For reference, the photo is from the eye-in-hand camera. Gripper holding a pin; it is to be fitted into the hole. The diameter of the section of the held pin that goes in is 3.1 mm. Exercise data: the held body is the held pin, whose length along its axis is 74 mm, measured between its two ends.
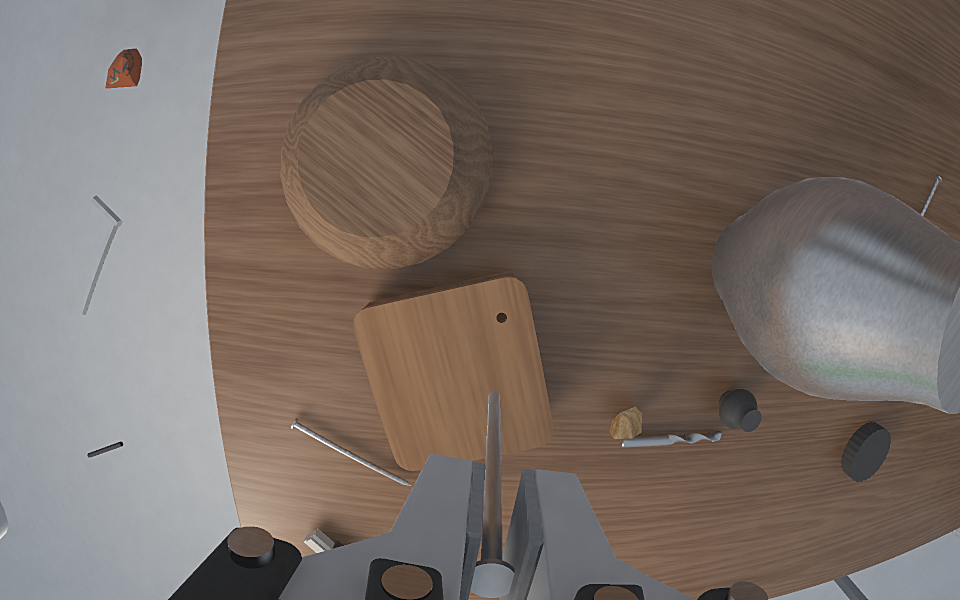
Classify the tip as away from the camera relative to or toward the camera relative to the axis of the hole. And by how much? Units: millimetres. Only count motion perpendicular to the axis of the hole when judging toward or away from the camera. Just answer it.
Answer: 0.0 mm

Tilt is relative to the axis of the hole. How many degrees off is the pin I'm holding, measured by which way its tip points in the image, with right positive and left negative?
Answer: 2°

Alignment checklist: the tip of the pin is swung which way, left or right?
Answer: right

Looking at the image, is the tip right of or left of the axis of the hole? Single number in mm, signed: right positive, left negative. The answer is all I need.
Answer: -6.6

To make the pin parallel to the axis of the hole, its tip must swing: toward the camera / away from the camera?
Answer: Toward

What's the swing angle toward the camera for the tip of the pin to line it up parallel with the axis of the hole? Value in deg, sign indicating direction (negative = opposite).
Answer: 3

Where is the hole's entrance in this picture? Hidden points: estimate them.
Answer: [501, 317]

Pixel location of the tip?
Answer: [494, 390]

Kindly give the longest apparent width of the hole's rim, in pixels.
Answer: 11

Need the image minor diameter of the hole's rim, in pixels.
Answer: 10

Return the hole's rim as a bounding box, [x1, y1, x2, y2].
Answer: [496, 312, 506, 322]

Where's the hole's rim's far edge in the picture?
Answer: [502, 322]

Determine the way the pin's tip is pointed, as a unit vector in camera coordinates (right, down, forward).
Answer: [0.03, -0.17, 0.99]

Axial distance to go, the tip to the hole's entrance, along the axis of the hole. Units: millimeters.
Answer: 74.8 mm

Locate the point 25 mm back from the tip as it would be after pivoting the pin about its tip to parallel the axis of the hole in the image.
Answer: [499, 434]

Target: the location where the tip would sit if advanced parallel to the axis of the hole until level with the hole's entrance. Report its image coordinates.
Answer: [486, 320]
